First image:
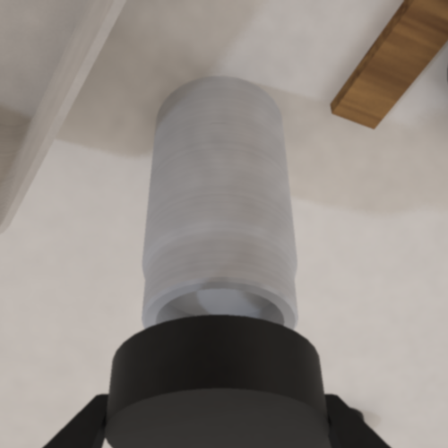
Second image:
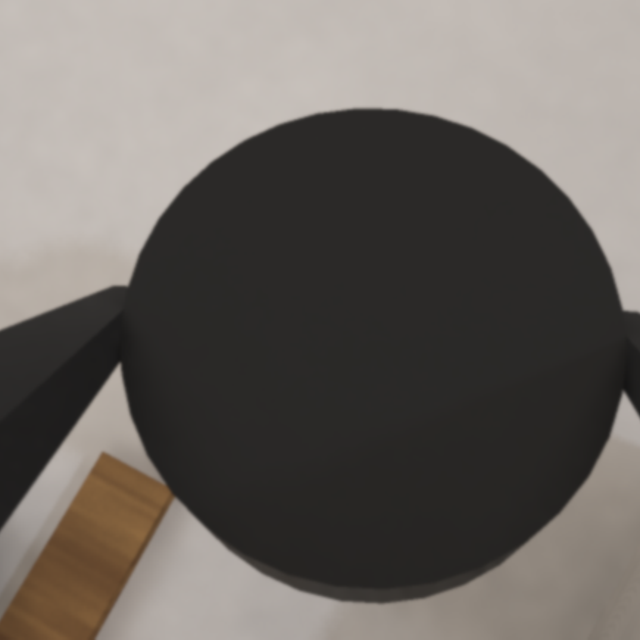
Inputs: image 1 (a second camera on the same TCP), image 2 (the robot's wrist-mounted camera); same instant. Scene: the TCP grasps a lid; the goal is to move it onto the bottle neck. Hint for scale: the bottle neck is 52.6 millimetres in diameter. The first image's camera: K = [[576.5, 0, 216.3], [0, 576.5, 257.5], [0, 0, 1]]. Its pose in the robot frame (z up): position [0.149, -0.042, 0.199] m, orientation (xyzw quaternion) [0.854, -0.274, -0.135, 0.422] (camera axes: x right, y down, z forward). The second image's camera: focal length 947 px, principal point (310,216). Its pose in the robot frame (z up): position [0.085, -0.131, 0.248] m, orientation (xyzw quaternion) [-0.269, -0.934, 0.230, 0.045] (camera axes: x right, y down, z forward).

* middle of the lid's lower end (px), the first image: (216,369)
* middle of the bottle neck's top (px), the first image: (219,324)
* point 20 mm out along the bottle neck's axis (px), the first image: (220,379)
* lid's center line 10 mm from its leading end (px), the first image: (216,402)
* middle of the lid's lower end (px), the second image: (368,370)
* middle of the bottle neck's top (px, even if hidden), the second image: (363,312)
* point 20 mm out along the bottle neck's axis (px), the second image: (365,263)
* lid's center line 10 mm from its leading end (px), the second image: (368,346)
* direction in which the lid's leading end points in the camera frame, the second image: [0.05, 0.44, 0.90]
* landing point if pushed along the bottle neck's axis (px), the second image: (366,420)
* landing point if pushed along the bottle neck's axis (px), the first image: (216,294)

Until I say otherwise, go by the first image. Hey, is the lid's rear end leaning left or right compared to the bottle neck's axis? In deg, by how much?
1° right

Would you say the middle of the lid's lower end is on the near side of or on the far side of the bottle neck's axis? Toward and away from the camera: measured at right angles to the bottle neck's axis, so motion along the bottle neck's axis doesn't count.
near side

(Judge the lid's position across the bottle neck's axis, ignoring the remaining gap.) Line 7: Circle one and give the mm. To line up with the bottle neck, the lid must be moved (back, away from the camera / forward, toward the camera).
Back, away from the camera, 18 mm
